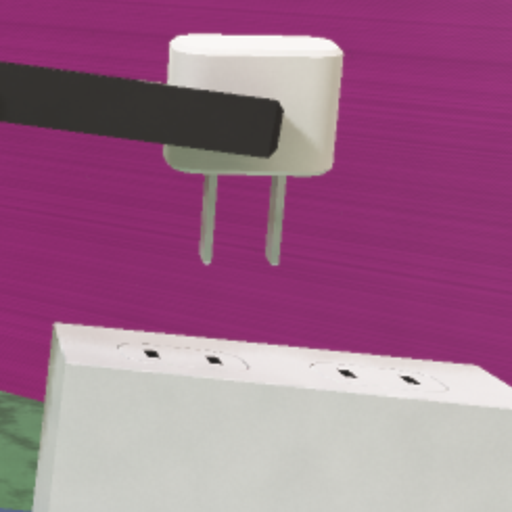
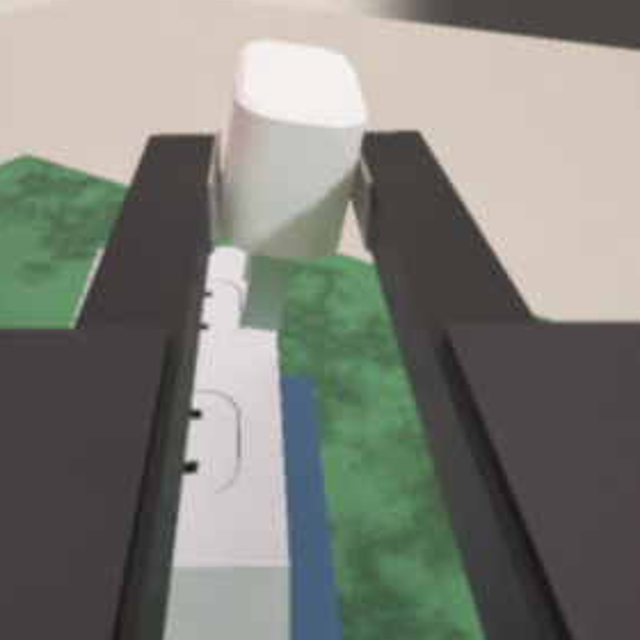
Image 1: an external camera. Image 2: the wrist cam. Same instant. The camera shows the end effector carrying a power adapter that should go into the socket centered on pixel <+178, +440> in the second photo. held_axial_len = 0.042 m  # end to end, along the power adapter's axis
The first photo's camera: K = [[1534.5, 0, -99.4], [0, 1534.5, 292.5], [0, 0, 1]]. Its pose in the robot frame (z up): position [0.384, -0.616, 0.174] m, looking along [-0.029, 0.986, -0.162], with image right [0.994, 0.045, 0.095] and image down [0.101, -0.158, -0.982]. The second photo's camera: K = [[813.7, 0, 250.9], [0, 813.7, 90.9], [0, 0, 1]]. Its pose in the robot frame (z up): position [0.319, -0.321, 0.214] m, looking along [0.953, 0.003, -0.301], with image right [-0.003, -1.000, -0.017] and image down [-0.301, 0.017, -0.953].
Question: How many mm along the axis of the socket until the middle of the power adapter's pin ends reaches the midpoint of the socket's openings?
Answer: 22.5 mm
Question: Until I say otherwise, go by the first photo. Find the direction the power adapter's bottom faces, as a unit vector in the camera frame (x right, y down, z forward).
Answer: [-0.01, 0.95, 0.31]
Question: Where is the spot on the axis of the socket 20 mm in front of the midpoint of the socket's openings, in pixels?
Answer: (195,260)
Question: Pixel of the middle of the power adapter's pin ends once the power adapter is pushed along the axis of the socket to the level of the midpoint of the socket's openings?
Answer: (223,374)
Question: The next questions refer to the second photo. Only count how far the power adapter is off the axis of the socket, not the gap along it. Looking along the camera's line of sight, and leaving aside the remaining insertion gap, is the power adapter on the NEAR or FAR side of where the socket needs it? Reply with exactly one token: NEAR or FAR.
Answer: FAR
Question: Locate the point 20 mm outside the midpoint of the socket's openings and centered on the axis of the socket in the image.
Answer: (172,339)
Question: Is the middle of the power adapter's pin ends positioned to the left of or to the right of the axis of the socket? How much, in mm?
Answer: Right, 14.6 mm
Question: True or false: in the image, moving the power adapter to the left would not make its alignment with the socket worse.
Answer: True
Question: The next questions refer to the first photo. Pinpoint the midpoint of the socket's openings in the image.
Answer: (182,356)
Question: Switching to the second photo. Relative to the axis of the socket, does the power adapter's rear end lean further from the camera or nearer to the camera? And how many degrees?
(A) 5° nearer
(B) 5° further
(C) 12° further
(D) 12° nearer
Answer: A
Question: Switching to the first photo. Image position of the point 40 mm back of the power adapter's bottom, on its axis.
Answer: (254,52)
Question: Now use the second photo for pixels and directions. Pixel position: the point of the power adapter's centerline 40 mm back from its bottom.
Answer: (297,87)
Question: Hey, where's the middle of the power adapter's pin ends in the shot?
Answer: (259,304)
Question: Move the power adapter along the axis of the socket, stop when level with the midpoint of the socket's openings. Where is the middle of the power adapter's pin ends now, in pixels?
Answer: (261,415)
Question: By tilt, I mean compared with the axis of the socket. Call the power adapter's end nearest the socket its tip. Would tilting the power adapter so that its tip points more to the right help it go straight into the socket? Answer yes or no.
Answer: yes
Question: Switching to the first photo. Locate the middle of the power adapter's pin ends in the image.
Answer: (238,260)
